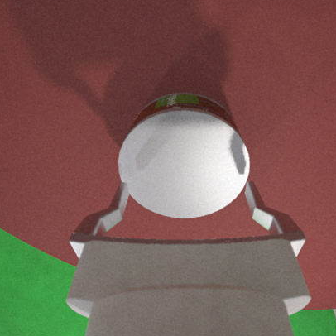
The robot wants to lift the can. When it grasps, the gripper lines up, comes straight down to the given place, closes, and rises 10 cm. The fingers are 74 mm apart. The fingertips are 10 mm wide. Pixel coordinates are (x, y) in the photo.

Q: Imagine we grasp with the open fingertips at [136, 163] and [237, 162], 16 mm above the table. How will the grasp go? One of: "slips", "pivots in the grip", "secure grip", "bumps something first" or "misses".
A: bumps something first
